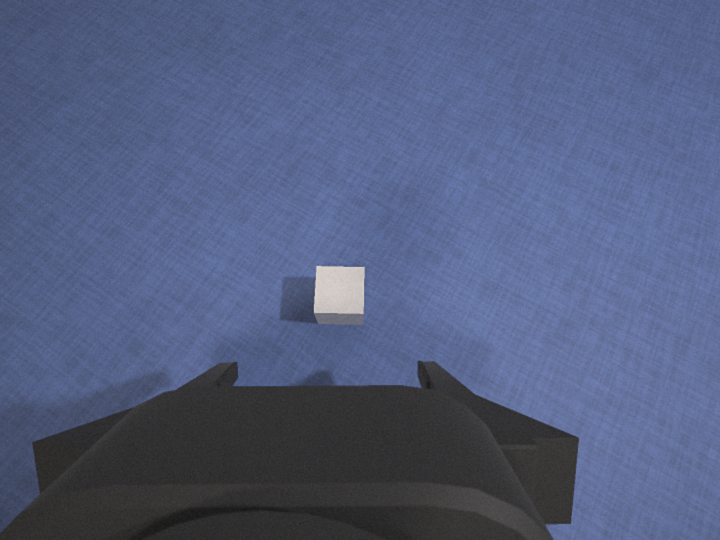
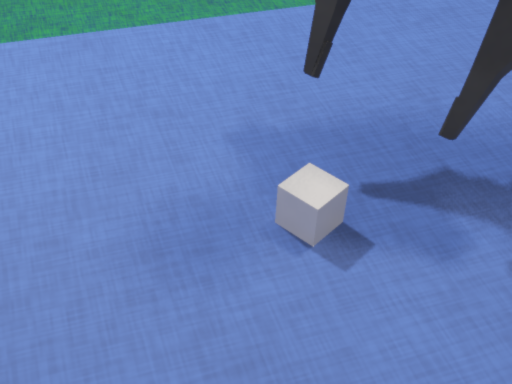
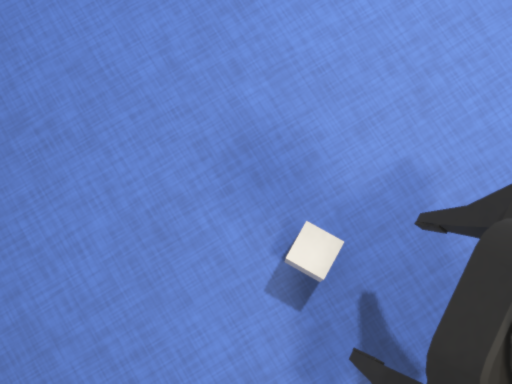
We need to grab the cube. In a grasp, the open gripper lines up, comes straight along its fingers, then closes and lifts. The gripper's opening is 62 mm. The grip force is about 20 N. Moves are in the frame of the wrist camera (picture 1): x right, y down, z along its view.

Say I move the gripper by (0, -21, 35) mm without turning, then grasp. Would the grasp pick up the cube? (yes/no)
yes
